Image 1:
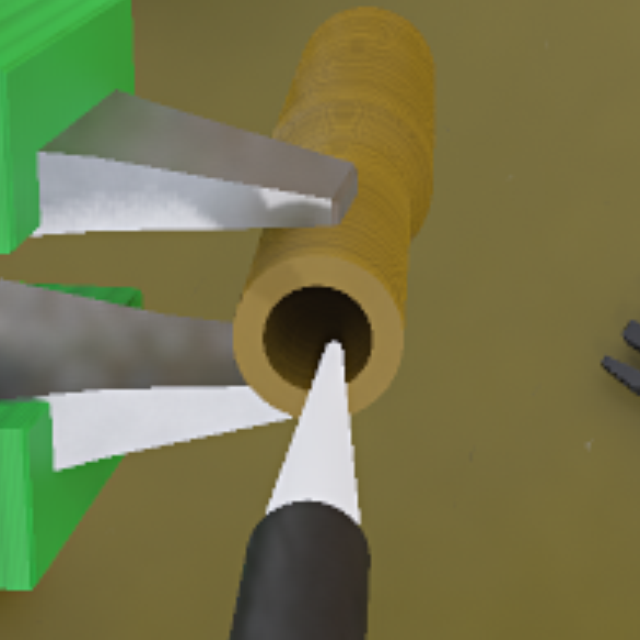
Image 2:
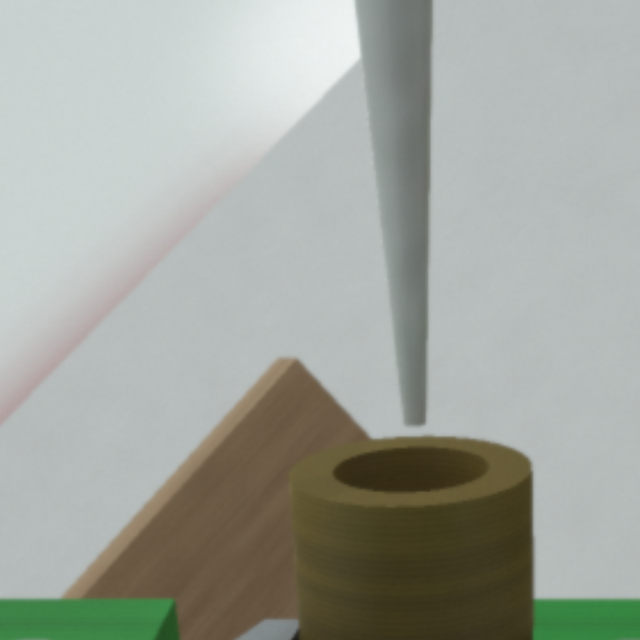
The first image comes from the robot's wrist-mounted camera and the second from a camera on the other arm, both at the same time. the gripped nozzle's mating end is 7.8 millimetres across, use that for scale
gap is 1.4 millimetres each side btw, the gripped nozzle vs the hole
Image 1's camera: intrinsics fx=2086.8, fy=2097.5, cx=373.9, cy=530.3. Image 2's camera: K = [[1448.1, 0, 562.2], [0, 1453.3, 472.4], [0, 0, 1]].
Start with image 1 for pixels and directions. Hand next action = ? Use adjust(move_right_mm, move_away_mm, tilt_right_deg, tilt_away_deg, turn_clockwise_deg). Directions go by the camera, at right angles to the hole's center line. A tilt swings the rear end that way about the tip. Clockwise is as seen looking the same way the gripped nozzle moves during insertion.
adjust(-1.7, 0.1, -1, 1, 0)

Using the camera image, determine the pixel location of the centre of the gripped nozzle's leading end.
(333, 349)

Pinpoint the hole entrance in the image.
(317, 339)

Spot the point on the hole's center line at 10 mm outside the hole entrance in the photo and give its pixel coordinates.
(311, 372)

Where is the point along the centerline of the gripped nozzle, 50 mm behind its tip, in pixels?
(308, 553)

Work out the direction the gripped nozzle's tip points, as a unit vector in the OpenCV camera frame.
[0.02, -0.37, 0.93]

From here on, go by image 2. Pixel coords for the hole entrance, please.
(411, 468)

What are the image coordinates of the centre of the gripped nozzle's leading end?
(414, 423)

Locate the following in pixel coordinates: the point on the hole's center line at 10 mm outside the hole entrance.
(405, 321)

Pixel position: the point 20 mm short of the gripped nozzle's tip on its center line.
(399, 119)

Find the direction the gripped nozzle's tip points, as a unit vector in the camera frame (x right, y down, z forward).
[0.02, 0.96, 0.28]

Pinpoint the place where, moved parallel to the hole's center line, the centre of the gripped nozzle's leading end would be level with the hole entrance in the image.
(416, 461)

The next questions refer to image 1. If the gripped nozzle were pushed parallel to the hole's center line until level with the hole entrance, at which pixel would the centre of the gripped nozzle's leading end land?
(335, 341)
